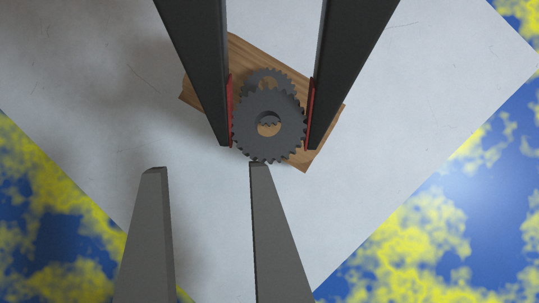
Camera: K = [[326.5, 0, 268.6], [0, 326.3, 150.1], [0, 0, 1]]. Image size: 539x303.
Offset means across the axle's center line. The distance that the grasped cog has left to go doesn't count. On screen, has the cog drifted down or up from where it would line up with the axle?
Down

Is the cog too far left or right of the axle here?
right

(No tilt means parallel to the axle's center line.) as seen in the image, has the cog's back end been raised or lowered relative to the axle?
it's been raised.

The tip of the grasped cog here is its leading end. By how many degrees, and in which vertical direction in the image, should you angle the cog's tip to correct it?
9° up

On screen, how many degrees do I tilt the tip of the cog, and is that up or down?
9°, up

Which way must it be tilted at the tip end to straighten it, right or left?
left

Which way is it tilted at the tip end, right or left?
right

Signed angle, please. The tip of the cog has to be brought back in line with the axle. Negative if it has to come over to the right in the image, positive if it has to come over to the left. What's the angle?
6°
